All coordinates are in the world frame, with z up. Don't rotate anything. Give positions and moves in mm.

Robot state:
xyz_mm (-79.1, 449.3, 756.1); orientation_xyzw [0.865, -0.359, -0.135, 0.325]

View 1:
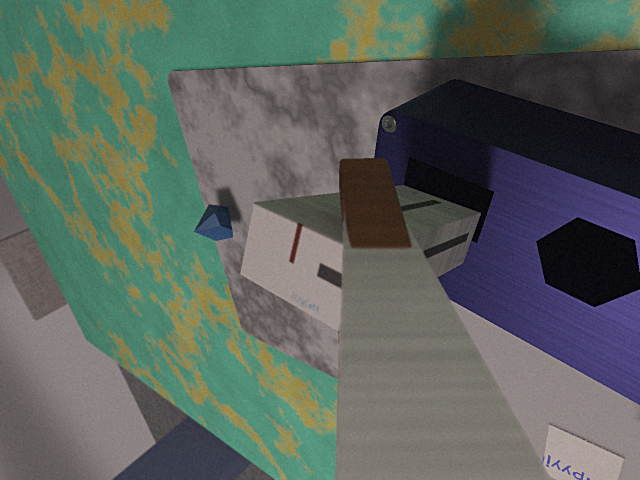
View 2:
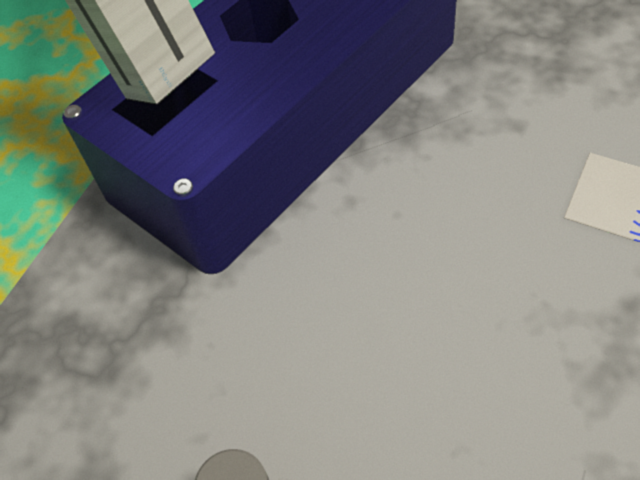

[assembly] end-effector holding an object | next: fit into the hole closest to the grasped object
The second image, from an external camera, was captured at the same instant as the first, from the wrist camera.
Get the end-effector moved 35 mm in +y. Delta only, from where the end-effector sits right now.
(0.0, 35.0, 0.0)

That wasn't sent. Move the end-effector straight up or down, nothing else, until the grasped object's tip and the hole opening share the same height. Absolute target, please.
(-79.1, 449.3, 745.5)
